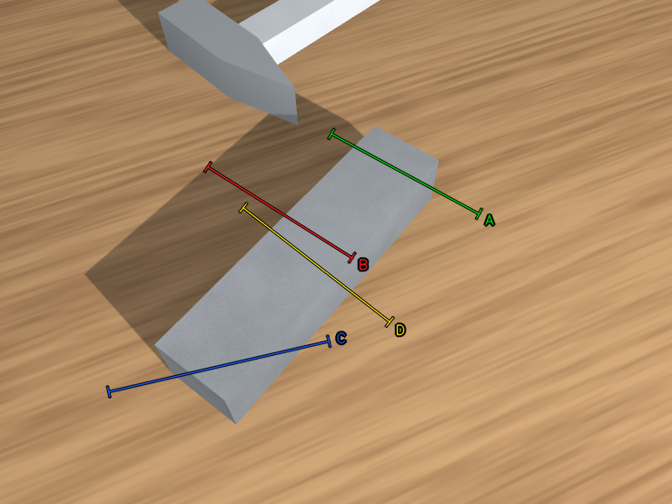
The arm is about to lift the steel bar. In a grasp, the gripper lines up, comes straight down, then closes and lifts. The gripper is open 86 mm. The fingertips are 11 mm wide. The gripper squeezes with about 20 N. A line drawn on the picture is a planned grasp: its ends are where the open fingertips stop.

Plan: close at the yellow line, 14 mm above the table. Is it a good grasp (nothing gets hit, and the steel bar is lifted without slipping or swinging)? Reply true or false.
true
